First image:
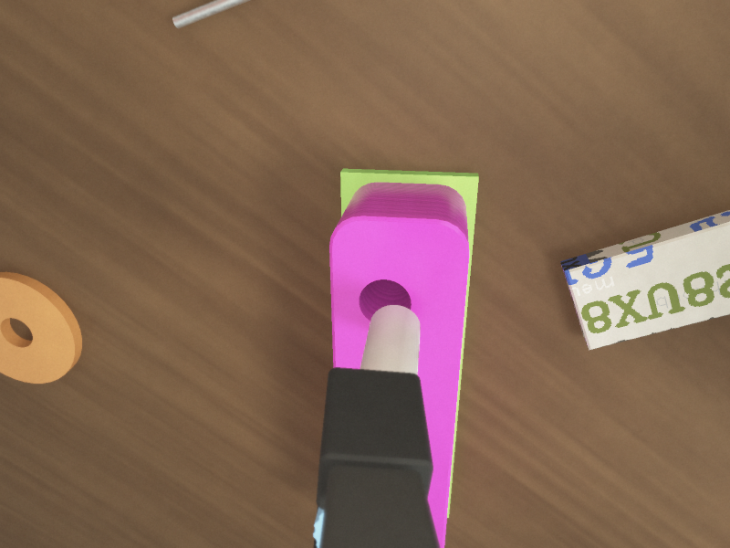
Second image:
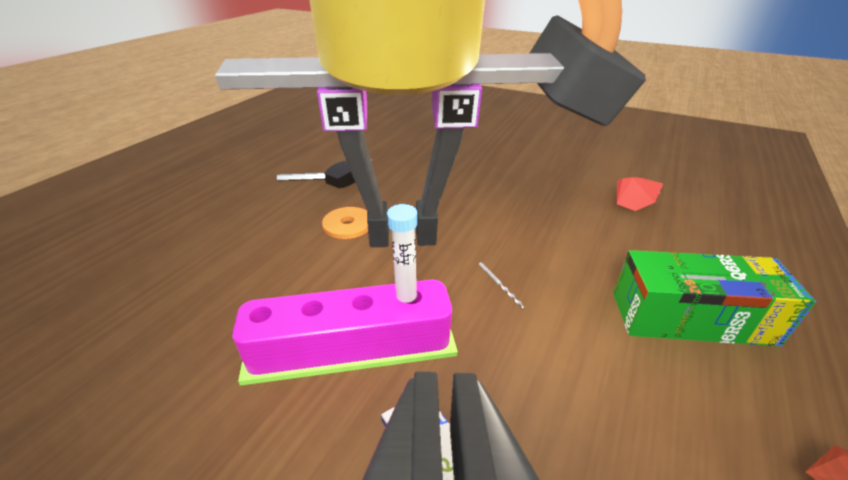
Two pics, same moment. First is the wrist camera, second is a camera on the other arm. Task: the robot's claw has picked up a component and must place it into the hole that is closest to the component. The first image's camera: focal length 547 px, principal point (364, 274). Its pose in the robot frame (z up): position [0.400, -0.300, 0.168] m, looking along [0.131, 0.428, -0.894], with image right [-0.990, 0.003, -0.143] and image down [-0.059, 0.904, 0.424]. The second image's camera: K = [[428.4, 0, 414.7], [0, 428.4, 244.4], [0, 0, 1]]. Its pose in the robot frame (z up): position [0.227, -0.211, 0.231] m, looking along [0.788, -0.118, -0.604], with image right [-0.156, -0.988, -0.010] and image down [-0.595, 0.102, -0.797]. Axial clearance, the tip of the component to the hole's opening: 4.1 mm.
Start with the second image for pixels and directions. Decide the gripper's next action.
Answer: Shift the component 3.0 mm right and 3.5 mm away from the camera. Then slide it straight in.
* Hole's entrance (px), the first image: (384, 303)
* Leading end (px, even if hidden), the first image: (395, 324)
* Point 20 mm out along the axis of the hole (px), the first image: (374, 347)
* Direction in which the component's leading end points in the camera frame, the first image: [0.13, -0.44, 0.89]
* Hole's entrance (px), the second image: (411, 296)
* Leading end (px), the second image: (406, 295)
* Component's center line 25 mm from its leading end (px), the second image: (404, 263)
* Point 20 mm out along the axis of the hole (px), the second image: (411, 271)
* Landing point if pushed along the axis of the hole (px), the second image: (406, 300)
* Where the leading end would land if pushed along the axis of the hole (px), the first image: (397, 316)

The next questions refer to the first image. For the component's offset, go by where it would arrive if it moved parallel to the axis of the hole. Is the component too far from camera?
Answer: Yes

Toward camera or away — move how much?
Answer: 2.9 mm toward the camera.
